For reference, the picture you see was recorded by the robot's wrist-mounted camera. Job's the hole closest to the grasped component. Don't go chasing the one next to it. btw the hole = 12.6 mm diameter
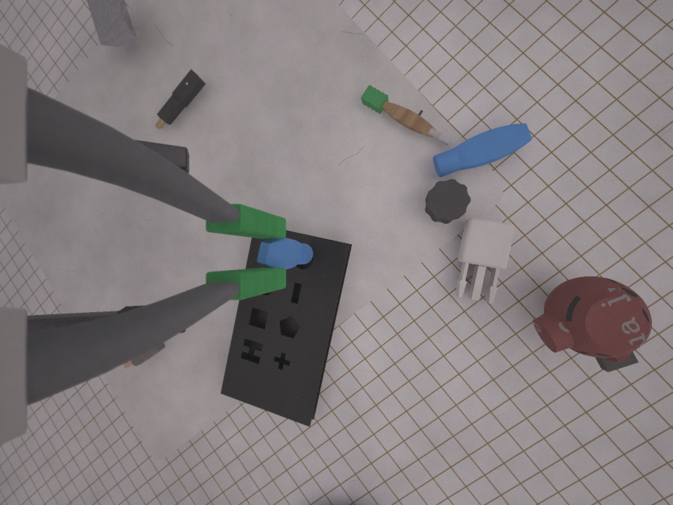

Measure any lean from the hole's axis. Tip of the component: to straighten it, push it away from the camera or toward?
Away
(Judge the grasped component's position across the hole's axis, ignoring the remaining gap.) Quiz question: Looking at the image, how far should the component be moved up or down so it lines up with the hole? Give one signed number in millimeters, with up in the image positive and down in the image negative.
-2.9 mm
